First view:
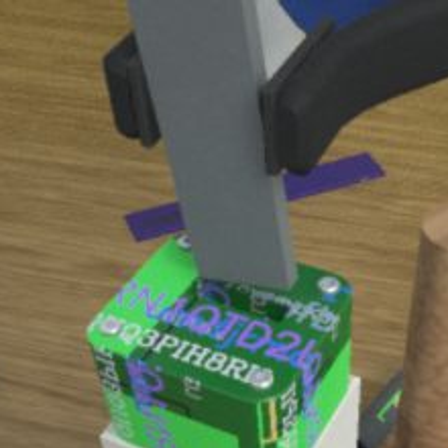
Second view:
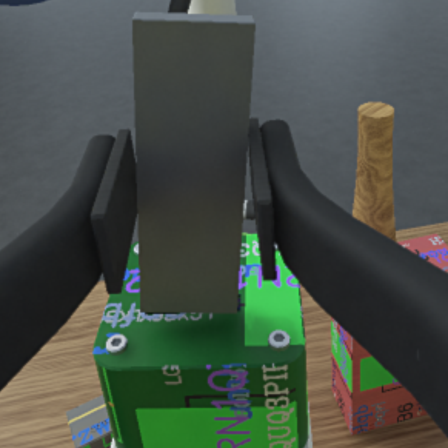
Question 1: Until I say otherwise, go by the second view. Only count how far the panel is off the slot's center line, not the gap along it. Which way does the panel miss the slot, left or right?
left
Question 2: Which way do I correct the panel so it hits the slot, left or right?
right
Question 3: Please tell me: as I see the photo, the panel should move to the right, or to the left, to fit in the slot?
To the right
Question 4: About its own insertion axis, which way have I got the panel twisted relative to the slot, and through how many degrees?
Counterclockwise, through 4 degrees.
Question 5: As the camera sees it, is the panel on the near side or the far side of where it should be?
the near side
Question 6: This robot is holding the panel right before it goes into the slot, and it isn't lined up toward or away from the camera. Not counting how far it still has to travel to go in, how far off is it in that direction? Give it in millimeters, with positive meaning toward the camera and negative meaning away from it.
+3.5 mm
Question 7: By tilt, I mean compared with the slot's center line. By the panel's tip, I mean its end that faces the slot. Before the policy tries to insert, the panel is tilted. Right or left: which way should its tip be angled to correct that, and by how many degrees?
Right, 7 degrees
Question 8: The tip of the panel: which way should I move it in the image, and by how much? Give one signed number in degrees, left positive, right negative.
-7°
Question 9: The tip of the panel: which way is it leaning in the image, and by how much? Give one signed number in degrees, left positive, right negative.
7°
